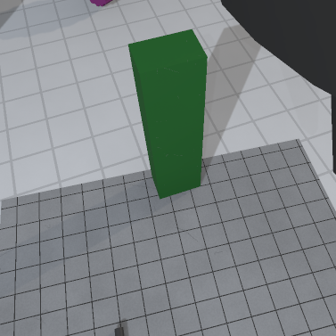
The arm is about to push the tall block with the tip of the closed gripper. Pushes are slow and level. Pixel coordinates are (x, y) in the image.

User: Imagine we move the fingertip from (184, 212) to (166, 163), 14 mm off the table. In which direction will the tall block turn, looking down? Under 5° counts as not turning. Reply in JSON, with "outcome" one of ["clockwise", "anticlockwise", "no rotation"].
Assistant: {"outcome": "clockwise"}
